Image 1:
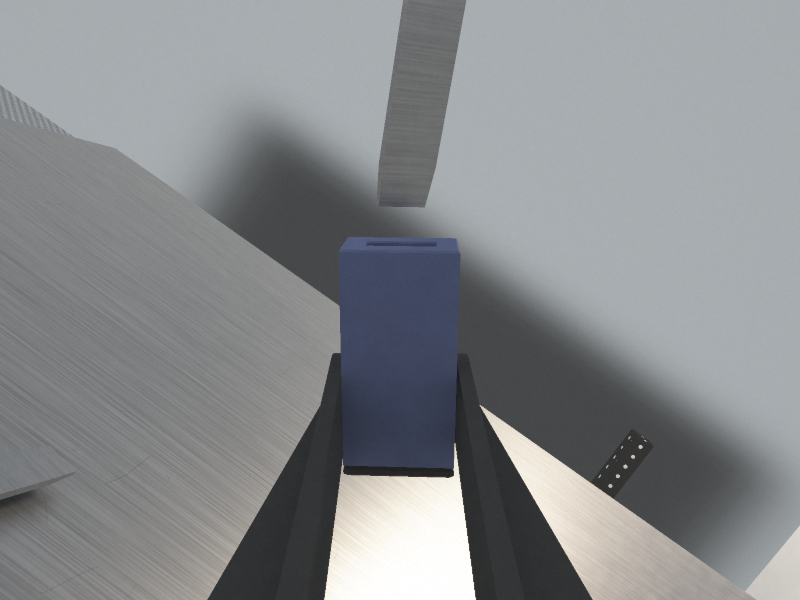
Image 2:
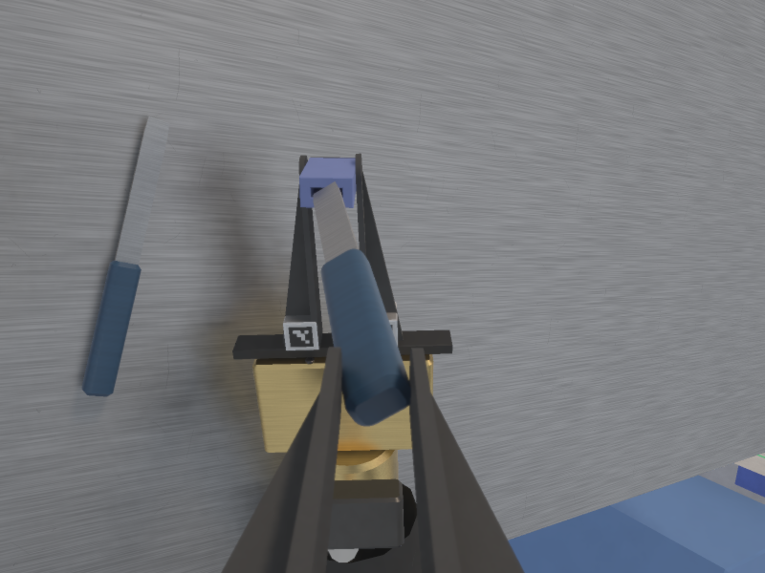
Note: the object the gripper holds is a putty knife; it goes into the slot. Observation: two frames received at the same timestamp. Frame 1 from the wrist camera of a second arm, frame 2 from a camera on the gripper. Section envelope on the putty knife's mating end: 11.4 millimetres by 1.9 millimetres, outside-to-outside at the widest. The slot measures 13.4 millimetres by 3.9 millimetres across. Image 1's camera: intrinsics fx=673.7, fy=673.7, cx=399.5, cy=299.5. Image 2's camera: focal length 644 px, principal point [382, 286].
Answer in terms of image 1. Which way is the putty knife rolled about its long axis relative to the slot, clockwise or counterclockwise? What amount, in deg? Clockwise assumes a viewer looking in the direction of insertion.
Counterclockwise, 30 degrees
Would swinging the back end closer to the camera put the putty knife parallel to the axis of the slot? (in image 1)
No
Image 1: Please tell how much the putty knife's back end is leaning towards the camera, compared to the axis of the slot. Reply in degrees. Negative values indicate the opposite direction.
7
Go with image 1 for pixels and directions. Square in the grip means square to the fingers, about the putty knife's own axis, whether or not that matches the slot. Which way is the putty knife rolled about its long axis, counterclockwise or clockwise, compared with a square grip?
Counterclockwise
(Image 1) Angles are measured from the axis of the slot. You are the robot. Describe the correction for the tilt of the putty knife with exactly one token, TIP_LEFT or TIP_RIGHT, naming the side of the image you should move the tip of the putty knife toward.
TIP_RIGHT
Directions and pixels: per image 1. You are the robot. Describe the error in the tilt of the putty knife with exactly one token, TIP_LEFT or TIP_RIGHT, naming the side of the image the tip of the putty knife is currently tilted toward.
TIP_LEFT
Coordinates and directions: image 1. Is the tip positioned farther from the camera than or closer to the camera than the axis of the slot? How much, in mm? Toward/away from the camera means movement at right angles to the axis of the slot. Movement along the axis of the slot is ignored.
Farther, 3.3 mm
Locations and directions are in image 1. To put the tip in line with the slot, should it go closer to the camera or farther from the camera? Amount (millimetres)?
Closer, 3.3 mm
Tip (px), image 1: [400, 206]
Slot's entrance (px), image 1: [400, 243]
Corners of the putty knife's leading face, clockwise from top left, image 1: [376, 204], [422, 205], [424, 207], [378, 206]
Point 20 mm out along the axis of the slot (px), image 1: [401, 137]
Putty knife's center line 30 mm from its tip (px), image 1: [427, 44]
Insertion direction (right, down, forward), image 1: [0.00, 0.96, 0.28]
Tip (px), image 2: [324, 188]
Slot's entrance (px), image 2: [326, 192]
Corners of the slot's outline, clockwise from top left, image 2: [310, 187], [342, 188], [342, 197], [310, 197]
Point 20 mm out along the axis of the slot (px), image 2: [322, 204]
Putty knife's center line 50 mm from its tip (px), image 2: [337, 237]
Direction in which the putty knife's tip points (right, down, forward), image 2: [-0.16, -0.46, 0.87]
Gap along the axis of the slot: 6.8 mm
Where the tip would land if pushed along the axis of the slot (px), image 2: [326, 185]
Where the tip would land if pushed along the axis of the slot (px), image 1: [400, 240]
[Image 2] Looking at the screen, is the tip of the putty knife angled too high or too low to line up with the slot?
Too high
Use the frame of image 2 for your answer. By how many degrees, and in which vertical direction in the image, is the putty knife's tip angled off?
6° up
